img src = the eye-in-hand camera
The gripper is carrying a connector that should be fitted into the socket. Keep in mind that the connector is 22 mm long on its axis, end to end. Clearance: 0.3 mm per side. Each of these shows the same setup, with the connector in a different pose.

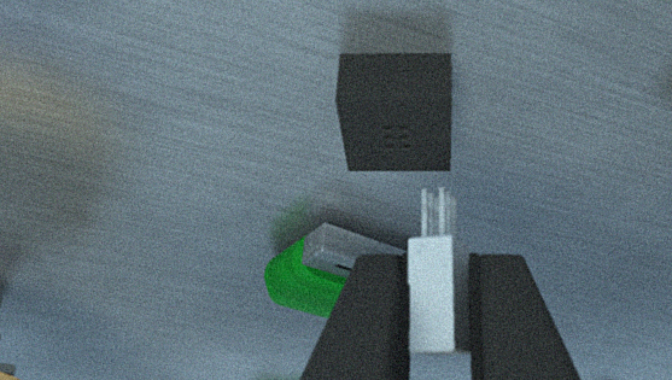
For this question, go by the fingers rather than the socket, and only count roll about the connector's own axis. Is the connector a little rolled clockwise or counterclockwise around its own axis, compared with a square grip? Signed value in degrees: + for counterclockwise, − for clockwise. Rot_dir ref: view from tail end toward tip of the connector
18

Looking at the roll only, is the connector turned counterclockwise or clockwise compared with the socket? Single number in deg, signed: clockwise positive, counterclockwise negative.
-18

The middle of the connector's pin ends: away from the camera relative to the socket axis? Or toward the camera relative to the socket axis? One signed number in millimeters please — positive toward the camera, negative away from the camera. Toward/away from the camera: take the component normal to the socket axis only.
4.9

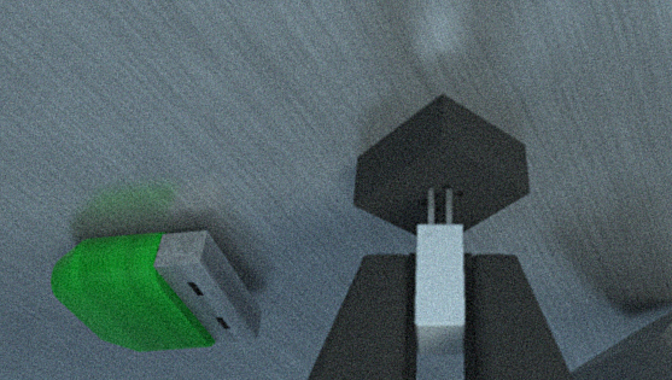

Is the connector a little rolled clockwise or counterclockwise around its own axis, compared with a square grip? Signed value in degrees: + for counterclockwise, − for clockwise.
0

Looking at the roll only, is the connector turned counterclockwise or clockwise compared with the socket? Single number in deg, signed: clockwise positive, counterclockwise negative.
-43

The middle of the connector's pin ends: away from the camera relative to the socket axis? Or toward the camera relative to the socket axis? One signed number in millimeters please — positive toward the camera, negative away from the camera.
-0.1

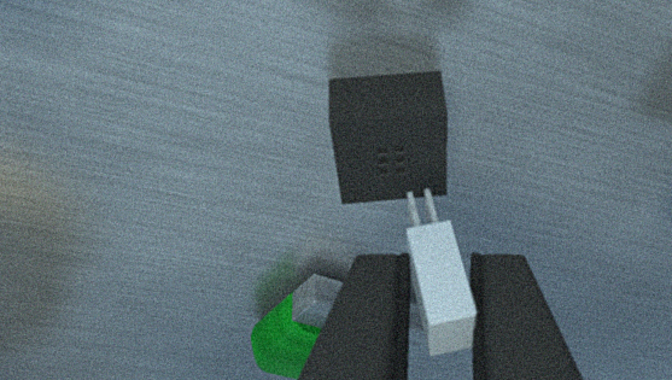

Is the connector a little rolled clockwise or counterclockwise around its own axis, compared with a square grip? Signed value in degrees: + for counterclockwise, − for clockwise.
0

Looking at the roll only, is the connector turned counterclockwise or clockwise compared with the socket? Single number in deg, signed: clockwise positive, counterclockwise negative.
0

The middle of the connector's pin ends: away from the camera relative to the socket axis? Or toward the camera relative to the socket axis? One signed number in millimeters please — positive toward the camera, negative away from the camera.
0.0

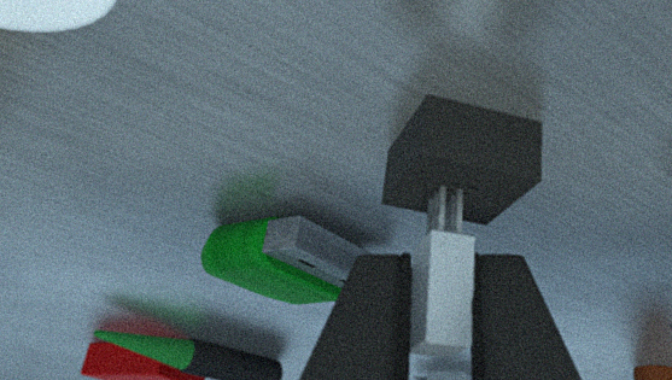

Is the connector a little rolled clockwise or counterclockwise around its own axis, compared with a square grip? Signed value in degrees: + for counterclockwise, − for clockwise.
-18

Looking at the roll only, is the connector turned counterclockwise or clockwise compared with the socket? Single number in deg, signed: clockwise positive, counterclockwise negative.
-1

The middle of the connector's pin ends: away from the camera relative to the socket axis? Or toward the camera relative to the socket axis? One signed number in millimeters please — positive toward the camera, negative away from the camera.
-0.4

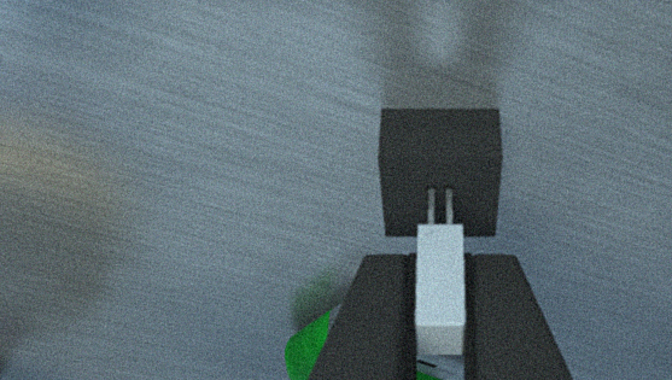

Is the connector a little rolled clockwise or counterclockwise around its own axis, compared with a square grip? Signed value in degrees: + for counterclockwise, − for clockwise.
0

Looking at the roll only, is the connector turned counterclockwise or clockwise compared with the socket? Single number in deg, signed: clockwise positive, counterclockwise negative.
0

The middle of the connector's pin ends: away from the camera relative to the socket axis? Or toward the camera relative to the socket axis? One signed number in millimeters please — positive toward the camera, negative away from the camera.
0.0

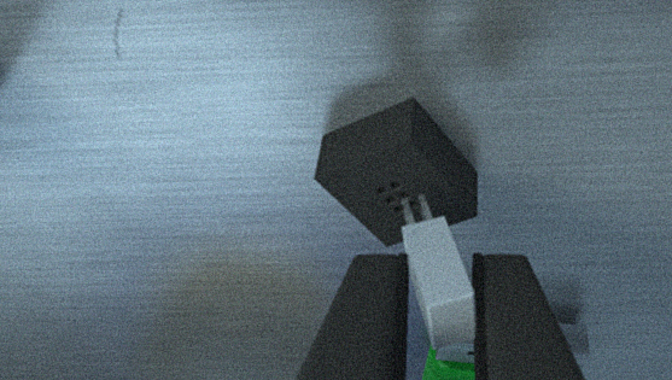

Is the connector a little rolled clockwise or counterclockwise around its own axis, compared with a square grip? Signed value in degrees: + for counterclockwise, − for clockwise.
5

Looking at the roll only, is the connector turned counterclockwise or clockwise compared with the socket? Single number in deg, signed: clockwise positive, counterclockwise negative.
27

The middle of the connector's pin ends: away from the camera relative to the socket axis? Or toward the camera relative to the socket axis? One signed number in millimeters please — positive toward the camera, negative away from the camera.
1.8

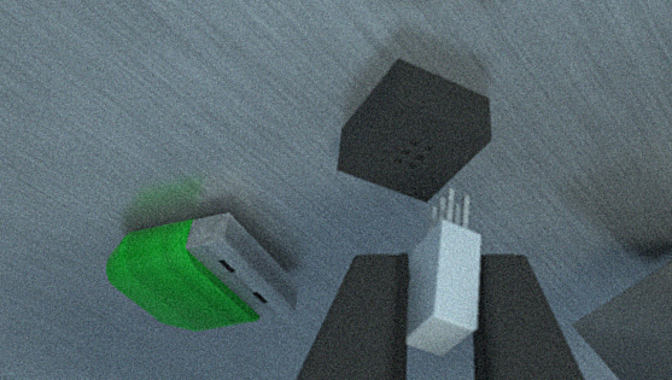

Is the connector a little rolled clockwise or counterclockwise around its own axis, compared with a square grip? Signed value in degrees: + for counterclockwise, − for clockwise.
-29

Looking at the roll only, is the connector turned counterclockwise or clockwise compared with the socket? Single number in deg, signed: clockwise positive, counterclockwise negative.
-3

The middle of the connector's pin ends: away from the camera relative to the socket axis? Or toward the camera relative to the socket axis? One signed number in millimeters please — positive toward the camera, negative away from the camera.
3.0
